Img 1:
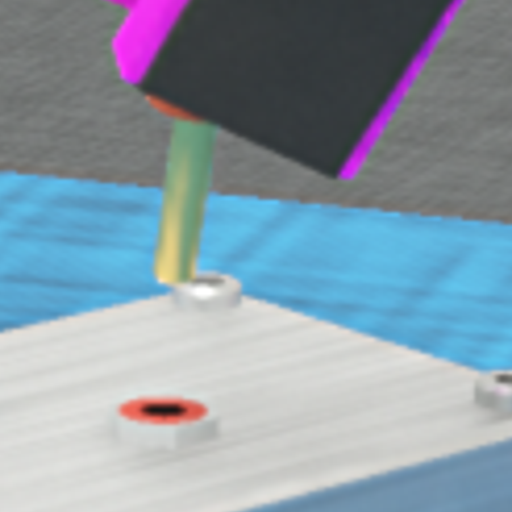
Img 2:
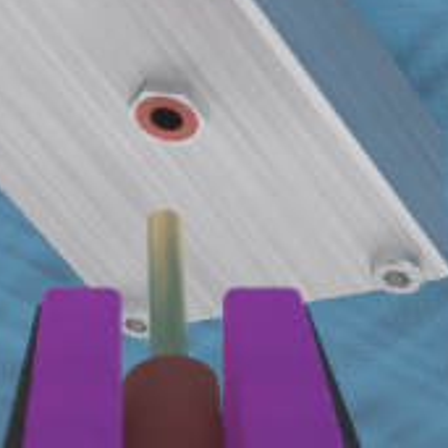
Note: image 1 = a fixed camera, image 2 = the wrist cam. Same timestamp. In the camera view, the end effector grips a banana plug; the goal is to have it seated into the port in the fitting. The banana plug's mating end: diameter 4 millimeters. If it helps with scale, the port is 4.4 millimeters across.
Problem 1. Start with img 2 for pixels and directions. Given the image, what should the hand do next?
Tilt the banana plug's rear end 12° to the left and 6° away from the viewer, pivoting on its tip. Move the banana plug 0.2 cm to the left. Then slide it straight in.

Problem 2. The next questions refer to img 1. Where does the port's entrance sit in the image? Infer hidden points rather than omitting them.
[162, 410]

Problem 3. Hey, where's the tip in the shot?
[173, 278]

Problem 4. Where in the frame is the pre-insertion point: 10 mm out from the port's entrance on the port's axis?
[166, 304]

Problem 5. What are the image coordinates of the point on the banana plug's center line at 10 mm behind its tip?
[187, 179]

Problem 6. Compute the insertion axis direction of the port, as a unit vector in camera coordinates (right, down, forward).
[-0.04, 0.98, 0.18]

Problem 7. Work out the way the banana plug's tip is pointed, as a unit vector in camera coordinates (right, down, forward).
[-0.16, 0.92, 0.36]

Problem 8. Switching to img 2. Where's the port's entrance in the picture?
[166, 119]

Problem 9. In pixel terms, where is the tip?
[164, 217]

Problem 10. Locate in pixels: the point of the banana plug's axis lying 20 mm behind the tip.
[171, 408]

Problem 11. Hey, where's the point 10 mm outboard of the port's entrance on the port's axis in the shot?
[151, 191]

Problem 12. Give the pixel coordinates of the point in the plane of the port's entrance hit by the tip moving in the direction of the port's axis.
[182, 120]

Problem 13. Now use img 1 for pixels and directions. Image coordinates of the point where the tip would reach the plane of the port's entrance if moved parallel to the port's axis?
[169, 417]
